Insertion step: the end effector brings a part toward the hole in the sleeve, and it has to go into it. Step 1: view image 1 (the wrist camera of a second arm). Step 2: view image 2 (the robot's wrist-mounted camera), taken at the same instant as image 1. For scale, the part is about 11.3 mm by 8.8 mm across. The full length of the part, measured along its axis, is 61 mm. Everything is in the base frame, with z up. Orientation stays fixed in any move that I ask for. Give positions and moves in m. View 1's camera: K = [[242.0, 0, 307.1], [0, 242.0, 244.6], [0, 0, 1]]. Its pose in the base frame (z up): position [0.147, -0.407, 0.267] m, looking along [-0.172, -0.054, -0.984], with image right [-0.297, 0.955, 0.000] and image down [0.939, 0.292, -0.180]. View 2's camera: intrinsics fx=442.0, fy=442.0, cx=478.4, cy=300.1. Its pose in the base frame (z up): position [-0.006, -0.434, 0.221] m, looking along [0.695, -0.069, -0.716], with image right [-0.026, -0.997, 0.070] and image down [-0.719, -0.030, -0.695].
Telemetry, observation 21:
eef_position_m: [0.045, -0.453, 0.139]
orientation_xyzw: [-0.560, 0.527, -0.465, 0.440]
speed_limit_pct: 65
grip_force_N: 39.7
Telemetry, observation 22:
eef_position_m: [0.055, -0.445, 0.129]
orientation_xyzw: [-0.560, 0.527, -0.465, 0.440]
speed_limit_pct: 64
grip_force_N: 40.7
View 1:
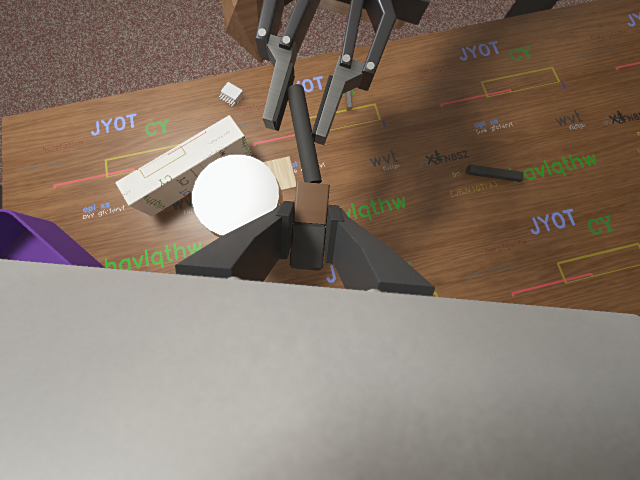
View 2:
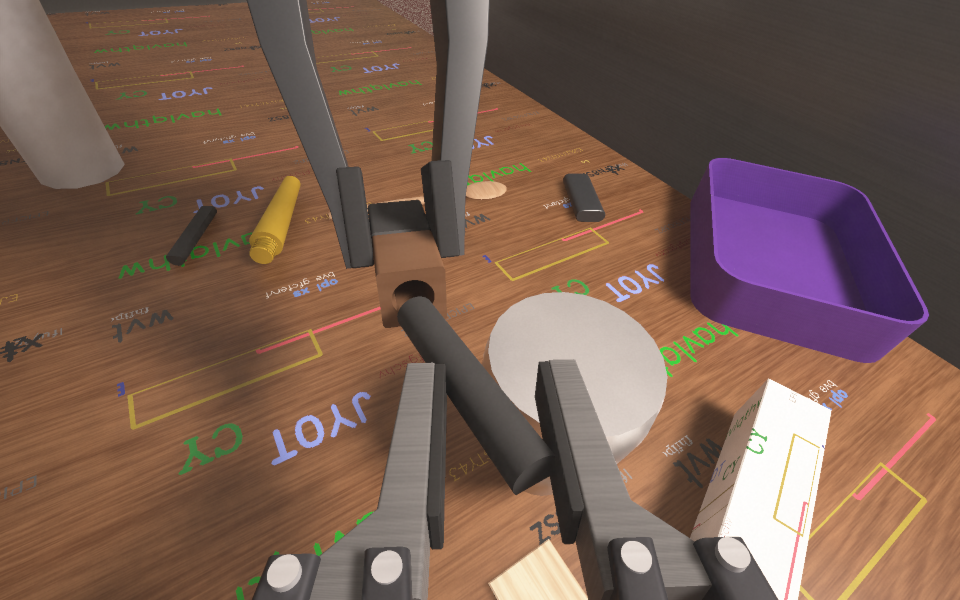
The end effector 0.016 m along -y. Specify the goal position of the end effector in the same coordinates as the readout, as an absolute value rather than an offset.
[0.055, -0.461, 0.129]
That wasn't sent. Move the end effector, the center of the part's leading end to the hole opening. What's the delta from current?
[0.004, 0.001, 0.002]
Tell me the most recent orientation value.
[-0.560, 0.527, -0.465, 0.440]
